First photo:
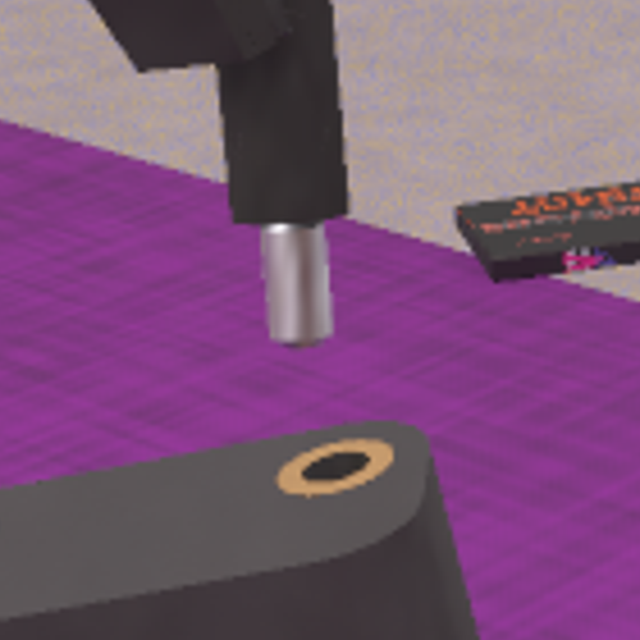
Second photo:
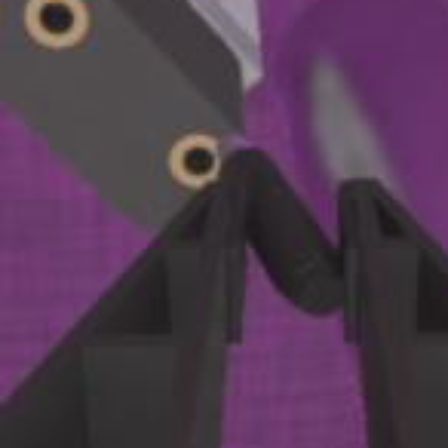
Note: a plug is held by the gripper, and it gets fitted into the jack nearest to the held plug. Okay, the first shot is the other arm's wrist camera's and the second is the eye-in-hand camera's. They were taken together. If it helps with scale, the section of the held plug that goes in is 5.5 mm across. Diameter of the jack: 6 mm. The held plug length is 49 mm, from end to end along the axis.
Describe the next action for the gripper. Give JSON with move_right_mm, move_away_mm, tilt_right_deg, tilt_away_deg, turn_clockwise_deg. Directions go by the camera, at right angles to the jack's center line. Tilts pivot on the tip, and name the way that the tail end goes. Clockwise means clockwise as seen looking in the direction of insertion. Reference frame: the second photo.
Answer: {"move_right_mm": -5.2, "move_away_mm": 6.6, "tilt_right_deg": -14, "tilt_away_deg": 2, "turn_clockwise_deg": 0}
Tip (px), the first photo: [302, 344]
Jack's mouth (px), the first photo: [335, 467]
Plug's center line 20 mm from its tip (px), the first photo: [280, 108]
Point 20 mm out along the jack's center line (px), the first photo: [274, 247]
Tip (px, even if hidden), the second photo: [228, 148]
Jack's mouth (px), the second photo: [198, 161]
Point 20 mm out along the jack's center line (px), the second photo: [197, 216]
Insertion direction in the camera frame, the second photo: [-0.04, -0.48, 0.88]
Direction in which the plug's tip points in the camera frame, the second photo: [-0.28, -0.44, 0.85]
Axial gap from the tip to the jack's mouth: 8.2 mm
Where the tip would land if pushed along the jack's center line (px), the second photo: [228, 127]
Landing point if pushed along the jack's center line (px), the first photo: [326, 430]
